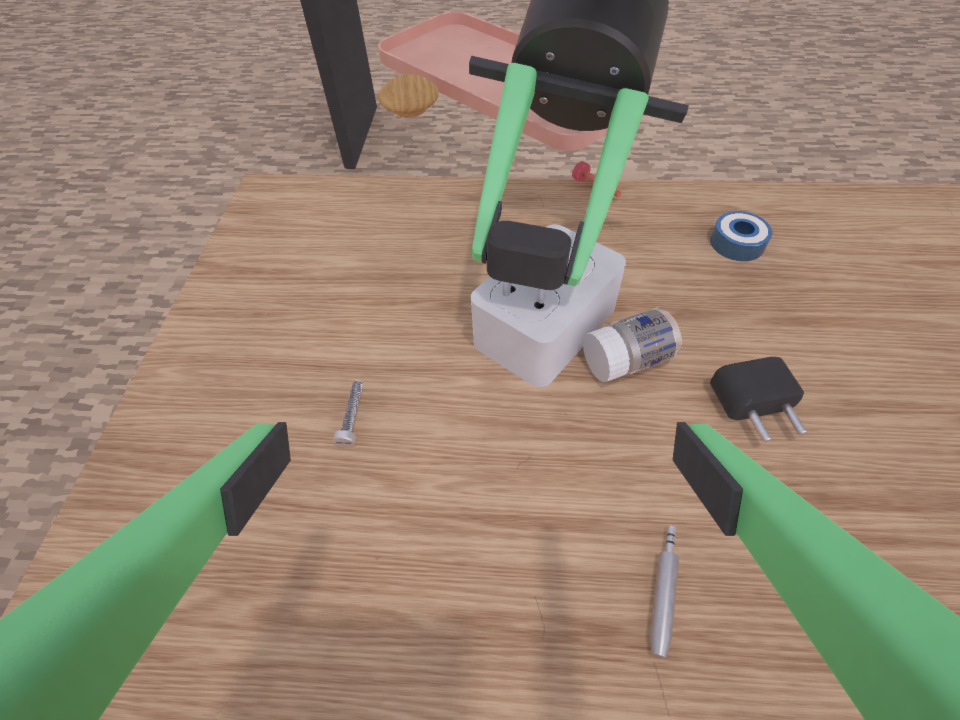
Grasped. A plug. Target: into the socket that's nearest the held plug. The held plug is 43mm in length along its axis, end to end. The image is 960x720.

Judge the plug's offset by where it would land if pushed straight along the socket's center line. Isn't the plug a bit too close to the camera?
Yes

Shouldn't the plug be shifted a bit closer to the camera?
No

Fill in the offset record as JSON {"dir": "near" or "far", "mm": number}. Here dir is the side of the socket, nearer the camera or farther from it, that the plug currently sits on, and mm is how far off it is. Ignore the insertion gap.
{"dir": "near", "mm": 2.1}

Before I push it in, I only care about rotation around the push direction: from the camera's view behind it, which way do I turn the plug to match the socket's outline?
Clockwise

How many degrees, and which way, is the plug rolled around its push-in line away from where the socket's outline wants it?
25° counterclockwise.

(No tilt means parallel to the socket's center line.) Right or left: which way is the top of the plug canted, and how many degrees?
Right, 2 degrees

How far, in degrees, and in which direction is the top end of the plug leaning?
2° to the right

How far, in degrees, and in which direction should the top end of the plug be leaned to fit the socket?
2° to the left
